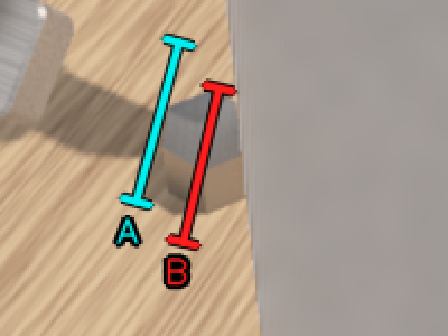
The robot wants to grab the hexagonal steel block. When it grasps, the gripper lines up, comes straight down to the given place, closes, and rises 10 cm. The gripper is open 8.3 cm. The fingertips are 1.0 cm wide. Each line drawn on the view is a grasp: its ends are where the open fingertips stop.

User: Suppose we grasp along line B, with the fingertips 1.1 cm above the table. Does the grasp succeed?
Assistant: Yes
